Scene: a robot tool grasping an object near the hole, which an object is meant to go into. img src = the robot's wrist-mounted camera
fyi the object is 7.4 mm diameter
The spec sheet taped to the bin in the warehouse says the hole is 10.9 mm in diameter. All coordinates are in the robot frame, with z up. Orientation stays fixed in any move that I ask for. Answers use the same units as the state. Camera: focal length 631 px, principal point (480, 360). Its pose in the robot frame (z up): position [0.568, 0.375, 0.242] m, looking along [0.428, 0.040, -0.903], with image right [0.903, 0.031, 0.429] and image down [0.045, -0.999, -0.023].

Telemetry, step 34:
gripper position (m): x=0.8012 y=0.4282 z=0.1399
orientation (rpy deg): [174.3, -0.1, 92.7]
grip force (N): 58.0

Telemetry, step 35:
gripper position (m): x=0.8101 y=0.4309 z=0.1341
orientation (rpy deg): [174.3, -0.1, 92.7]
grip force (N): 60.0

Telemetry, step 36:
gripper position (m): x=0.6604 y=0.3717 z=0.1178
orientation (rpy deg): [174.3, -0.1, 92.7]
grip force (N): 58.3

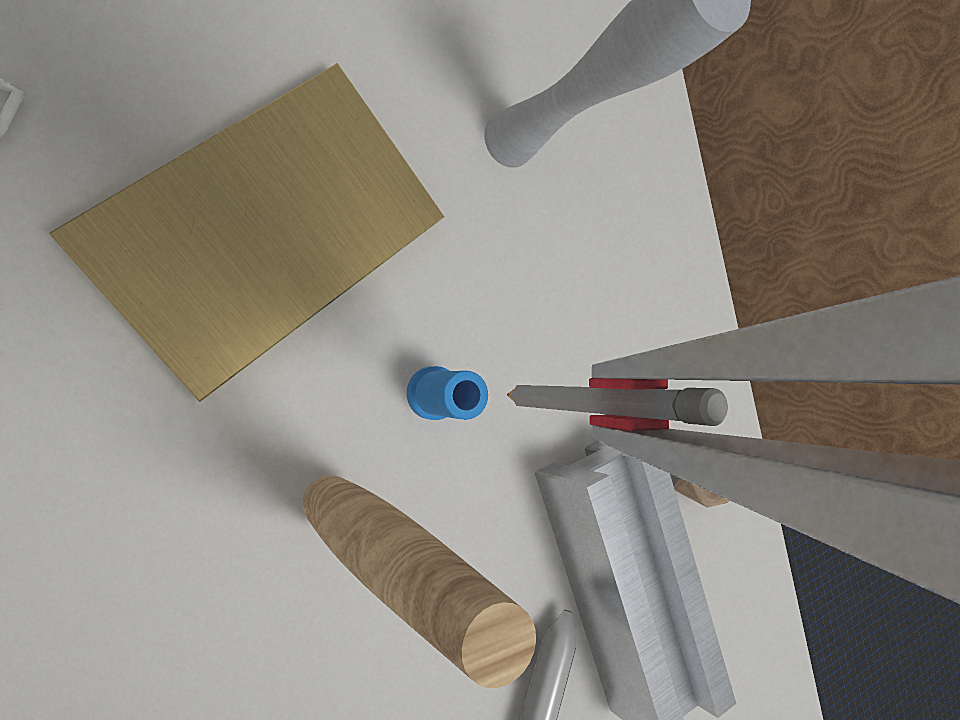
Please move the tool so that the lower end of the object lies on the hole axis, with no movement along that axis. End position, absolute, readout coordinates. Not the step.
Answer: x=0.6601 y=0.3707 z=0.1178
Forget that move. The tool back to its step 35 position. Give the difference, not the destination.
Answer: x=0.1497 y=0.0592 z=0.0163
